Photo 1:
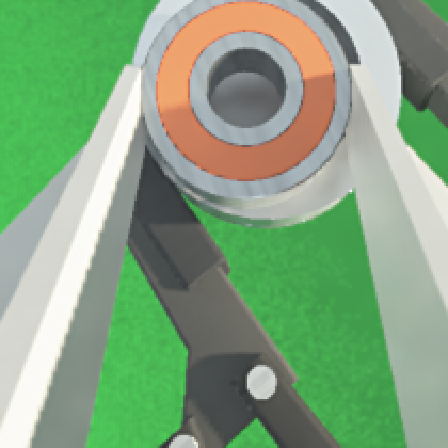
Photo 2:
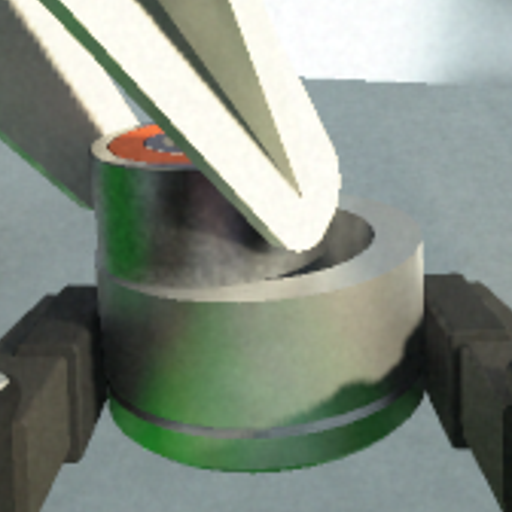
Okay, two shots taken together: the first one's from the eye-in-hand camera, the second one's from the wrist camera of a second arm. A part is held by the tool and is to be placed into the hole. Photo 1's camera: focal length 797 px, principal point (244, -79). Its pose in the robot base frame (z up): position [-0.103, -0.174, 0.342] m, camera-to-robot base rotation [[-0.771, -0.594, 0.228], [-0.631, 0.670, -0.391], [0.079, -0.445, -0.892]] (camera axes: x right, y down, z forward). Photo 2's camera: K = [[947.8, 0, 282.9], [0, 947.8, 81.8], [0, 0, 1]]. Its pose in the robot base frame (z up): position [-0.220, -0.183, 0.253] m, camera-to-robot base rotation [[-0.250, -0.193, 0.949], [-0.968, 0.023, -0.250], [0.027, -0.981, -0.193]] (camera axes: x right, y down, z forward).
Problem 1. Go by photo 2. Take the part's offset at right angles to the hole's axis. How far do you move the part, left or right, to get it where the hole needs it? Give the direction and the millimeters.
6.4 mm right

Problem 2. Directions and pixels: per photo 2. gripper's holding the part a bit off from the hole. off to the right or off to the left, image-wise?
to the left

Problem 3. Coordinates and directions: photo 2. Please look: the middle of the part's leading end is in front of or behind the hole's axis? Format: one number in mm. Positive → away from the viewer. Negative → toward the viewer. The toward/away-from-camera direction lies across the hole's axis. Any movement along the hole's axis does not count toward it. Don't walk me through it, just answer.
-2.0

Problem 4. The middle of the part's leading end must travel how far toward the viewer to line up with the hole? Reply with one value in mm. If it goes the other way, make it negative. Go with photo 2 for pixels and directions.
-2.0
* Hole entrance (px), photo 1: (266, 76)
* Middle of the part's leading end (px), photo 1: (245, 107)
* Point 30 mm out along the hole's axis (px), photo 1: (271, 25)
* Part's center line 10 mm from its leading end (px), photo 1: (245, 95)
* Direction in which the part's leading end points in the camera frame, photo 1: [0.00, 0.42, 0.91]
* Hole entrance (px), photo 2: (258, 237)
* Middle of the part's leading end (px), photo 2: (215, 243)
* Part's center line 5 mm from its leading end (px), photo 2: (212, 210)
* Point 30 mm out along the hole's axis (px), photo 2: (245, 36)
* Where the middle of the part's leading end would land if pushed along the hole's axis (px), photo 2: (215, 244)
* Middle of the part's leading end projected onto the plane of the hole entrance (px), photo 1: (245, 107)
